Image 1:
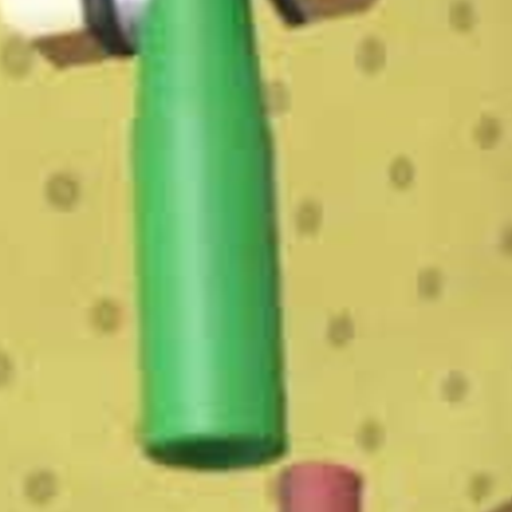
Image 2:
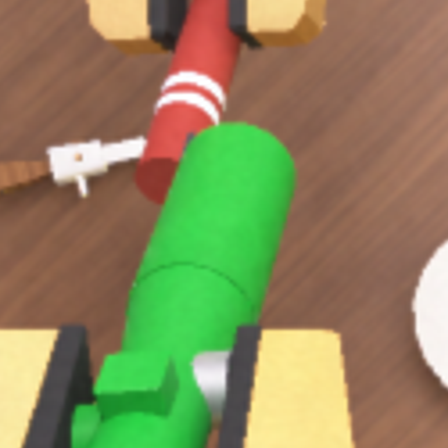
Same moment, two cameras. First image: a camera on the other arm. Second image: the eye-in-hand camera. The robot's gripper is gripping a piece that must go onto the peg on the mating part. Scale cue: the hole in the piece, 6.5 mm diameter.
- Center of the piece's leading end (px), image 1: (216, 454)
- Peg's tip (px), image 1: (321, 479)
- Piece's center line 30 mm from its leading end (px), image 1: (199, 66)
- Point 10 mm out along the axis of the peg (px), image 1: (327, 358)
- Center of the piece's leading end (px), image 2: (239, 172)
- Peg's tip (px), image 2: (167, 182)
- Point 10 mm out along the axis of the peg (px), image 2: (144, 255)
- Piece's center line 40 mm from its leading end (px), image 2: (154, 431)
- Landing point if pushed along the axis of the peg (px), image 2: (241, 164)
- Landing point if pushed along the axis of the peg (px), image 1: (215, 468)
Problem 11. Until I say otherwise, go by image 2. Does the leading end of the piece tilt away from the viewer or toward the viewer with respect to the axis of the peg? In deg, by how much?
Away, 11.9 degrees
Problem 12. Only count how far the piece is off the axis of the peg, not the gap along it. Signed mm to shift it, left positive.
6.0 mm
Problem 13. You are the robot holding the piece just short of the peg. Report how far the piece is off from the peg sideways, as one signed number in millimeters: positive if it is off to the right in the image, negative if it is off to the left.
+6.0 mm
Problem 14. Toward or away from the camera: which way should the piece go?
Away from the camera
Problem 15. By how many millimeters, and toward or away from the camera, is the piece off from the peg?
4.8 mm toward the camera.
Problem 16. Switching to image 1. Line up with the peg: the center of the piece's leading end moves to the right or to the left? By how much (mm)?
Right, 7.7 mm
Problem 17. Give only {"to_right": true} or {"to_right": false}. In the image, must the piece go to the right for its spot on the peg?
{"to_right": true}
